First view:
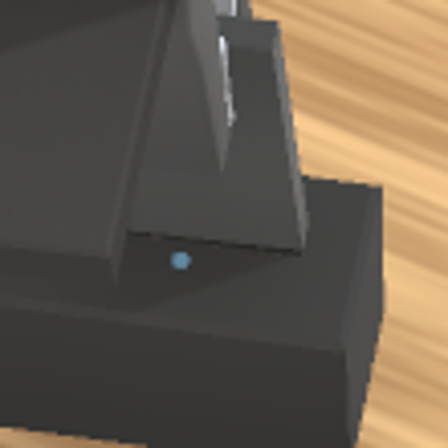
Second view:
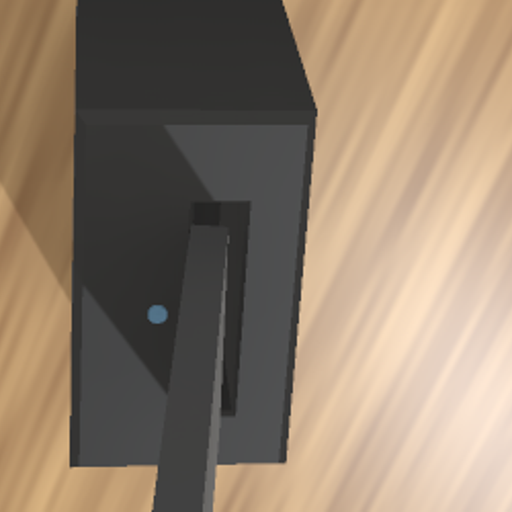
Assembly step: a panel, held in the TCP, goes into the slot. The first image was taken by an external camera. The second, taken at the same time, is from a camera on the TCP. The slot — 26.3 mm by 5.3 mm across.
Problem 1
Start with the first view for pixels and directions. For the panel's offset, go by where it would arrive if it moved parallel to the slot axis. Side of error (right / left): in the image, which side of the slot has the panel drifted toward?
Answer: Right
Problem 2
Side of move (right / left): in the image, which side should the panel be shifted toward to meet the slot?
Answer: Left
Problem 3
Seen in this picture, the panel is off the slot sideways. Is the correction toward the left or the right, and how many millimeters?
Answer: Toward the left, 1.1 mm
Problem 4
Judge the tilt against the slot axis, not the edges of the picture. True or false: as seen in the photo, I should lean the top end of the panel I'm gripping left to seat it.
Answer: False
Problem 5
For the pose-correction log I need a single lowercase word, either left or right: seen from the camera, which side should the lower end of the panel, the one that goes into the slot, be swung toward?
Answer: left
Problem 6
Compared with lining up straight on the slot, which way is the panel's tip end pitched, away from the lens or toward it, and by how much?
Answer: Away from the lens, 8°
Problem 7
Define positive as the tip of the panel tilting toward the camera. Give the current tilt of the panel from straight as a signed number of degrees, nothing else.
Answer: -8
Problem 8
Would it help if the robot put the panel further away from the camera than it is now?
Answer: Yes
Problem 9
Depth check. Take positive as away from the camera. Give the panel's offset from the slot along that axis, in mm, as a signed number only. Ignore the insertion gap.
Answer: -1.1
